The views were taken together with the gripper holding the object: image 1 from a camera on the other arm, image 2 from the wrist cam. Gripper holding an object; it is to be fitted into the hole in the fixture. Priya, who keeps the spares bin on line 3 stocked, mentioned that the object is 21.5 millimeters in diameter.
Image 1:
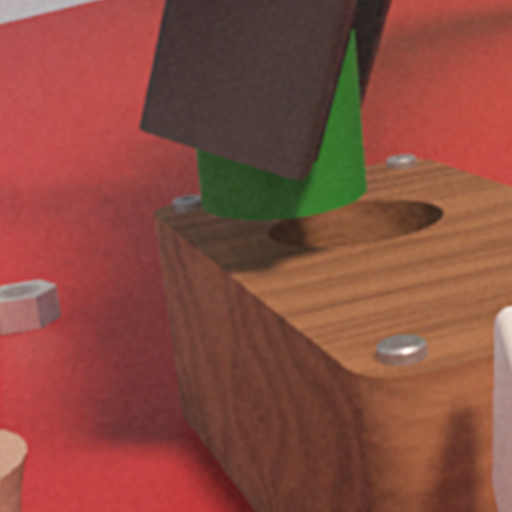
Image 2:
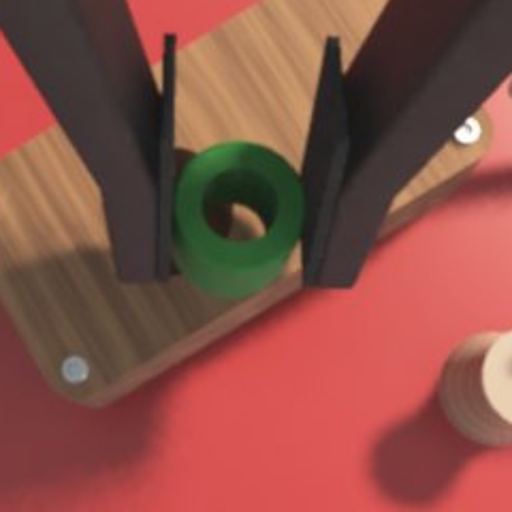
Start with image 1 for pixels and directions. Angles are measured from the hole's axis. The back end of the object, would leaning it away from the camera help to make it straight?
Yes
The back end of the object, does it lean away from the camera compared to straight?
No
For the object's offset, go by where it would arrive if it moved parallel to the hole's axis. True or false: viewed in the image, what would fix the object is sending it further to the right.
True
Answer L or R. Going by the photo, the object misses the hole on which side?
L
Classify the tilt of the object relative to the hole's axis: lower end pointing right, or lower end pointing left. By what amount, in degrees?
Left, 2°
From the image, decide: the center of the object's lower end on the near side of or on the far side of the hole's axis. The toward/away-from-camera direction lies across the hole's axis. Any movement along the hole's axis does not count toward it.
Near side
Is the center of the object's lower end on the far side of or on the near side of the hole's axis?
Near side
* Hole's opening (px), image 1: [355, 221]
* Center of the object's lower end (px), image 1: [284, 195]
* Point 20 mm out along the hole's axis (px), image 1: [338, 79]
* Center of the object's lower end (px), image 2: [230, 237]
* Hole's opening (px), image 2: [167, 210]
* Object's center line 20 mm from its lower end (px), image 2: [239, 206]
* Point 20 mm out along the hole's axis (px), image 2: [161, 183]
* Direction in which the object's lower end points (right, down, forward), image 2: [0.03, 0.21, 0.98]
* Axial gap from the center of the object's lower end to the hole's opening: 7 mm
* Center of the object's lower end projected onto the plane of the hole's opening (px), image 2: [230, 245]
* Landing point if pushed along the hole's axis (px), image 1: [291, 248]
